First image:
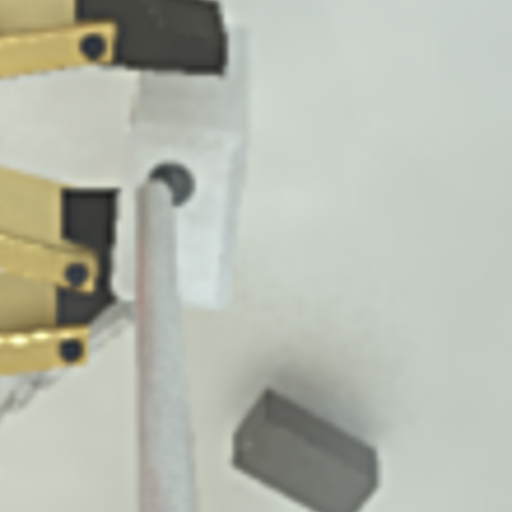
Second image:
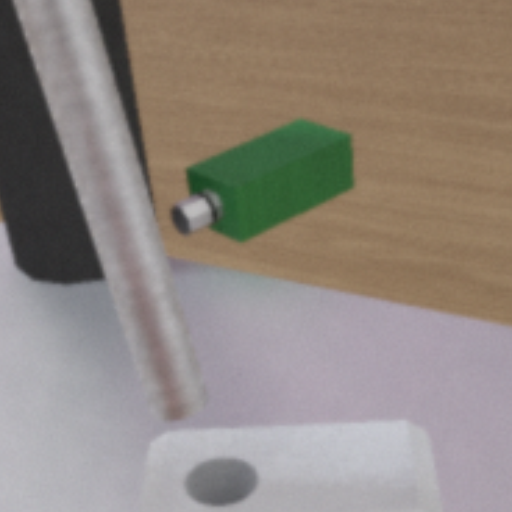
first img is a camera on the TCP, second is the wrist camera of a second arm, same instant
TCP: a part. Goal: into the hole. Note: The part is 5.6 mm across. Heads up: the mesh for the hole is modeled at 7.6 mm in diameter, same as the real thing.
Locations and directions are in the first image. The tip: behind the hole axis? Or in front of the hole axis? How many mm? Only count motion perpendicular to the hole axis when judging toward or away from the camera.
In front, 3 mm
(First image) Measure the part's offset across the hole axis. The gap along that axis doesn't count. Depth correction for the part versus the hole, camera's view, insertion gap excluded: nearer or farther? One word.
farther
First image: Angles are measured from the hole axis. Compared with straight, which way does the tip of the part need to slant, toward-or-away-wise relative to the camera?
Toward the camera
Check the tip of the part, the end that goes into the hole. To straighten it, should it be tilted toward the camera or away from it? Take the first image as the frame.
Toward the camera
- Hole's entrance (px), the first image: (170, 184)
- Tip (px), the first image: (153, 198)
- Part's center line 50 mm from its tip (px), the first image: (159, 319)
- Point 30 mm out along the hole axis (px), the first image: (154, 277)
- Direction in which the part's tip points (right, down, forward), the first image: [-0.02, -0.31, 0.95]
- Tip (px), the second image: (179, 404)
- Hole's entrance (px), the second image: (221, 481)
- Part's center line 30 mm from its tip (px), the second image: (81, 91)
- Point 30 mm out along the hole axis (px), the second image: (189, 212)
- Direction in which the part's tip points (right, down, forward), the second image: [0.23, 0.84, 0.49]
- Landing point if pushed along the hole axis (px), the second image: (192, 495)
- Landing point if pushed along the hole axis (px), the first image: (159, 166)
